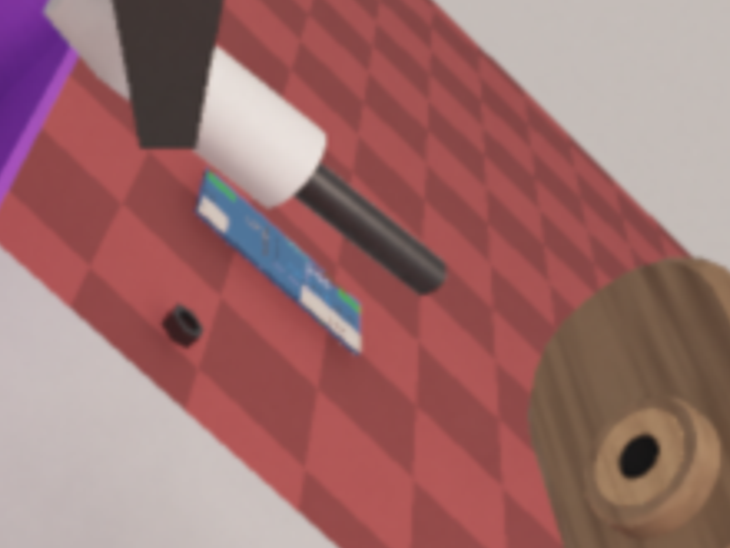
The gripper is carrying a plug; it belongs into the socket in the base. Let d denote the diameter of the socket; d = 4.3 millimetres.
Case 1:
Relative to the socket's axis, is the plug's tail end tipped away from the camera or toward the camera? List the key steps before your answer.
If it were straight, the plug would be seen about 58° from end-on
It's seen about 61° from end-on
Its tail end leans 61 - 58 = 3° away from the camera, so its tip points toward the camera
So: away
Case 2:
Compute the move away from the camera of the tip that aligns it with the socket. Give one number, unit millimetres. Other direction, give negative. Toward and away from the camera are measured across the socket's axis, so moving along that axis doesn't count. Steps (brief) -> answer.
Tip at (435, 281), socket at (639, 456)
Gap along the axis ≈ 14.9 mm
Pushed straight in, it lands at (542, 365)
Its miss has a component of 131.7 px away from the camera
Scale that way ≈ 7.58 px/mm
Offset = 131.7 / 7.58 = 17.4 mm
So: -17.4
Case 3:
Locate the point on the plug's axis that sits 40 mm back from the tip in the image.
(102, 18)
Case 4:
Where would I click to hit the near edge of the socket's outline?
(653, 468)
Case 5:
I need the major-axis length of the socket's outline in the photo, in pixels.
51 px
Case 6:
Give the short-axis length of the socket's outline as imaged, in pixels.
37 px
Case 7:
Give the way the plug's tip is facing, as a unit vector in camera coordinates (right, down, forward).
[0.76, 0.60, 0.26]
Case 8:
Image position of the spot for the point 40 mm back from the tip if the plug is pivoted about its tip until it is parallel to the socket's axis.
(109, 22)
